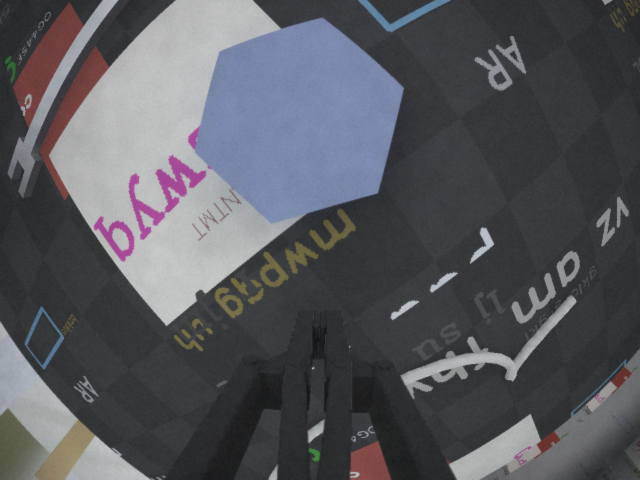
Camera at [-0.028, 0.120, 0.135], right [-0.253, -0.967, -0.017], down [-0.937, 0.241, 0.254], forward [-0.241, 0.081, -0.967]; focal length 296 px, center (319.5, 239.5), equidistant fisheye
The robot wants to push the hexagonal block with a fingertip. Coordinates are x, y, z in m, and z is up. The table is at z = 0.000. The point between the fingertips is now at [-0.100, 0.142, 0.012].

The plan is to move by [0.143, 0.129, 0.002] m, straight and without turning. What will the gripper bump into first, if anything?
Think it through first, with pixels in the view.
Path of the gripper's tip: [319, 326] to [44, 136]
Height above the table: 0.012 m to 0.014 m
Nothing is in the way.
Answer: Nothing

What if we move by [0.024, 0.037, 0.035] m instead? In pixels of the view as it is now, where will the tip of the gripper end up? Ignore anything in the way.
[206, 338]

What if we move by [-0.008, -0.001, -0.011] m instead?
[324, 327]

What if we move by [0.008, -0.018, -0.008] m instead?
[352, 296]

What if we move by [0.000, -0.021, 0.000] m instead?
[363, 317]

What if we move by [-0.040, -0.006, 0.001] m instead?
[348, 384]
